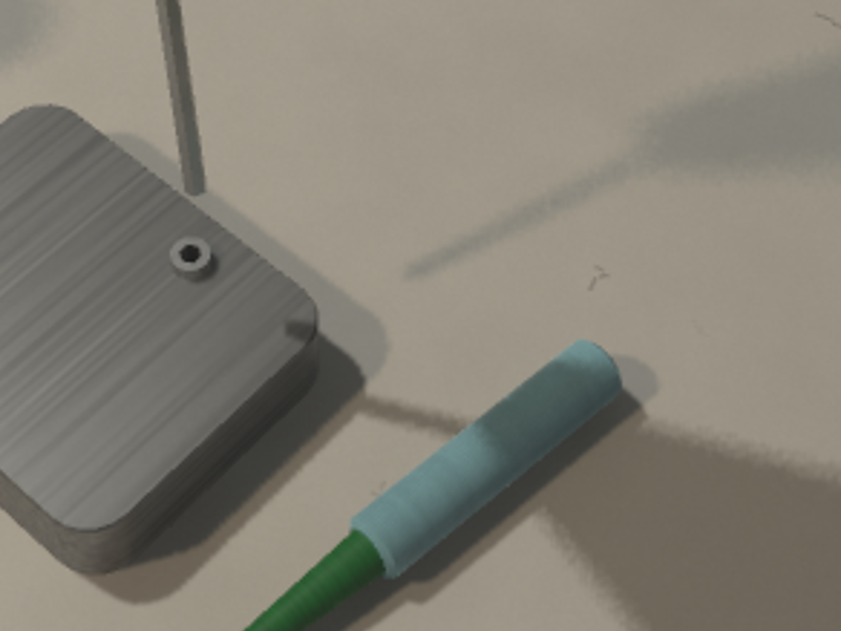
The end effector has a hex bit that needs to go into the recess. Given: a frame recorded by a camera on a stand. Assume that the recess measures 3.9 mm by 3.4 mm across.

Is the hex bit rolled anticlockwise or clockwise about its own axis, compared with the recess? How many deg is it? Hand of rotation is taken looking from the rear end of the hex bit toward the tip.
Unclear from this view: probably between 39° clockwise and 1° clockwise. A closer look or another angle would help.
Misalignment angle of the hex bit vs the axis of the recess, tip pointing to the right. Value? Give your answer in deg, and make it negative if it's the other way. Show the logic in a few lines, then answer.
Tip at [196, 189]
30 mm back along its center line: [173, 40]
If it were straight, that would be at [184, 63]
The difference has a component of 9.0 px to the left
At about 7.06 px/mm, that's 9.0 / 7.06 = 1.3 mm
Its rear end leans asin(1.3 / 30) = 2° that way, so its tip points to the right
So: 2
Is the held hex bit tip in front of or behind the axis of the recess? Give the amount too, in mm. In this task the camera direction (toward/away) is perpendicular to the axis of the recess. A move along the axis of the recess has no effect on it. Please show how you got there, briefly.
Tip at [196, 189], recess at [190, 253]
Gap along the axis ≈ 24.0 mm
Pushed straight in, it lands at [203, 278]
Its miss has a component of 25.6 px toward the viewer
Scale that way ≈ 5.11 px/mm
Offset = 25.6 / 5.11 = 5.0 mm
So: In front, 5.0 mm
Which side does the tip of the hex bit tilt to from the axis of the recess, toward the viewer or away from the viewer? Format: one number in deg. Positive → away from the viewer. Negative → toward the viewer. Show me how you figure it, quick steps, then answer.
If it were straight, the hex bit would be seen about 37° from end-on
It's seen about 46° from end-on
Its rear end leans 46 - 37 = 9° away from the viewer, so its tip points toward the viewer
So: -9
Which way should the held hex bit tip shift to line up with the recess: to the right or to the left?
Left
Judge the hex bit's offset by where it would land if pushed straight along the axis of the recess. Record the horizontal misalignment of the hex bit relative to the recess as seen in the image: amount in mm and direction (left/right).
1.8 mm right
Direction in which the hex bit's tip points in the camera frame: [0.04, 0.78, 0.63]
